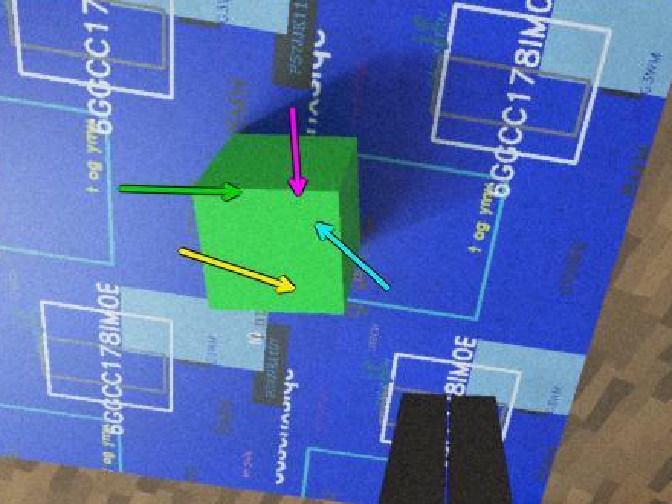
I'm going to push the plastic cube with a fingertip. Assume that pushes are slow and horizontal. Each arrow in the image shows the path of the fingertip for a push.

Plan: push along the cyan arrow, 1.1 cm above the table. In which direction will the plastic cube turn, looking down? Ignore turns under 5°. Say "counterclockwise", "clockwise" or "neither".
neither
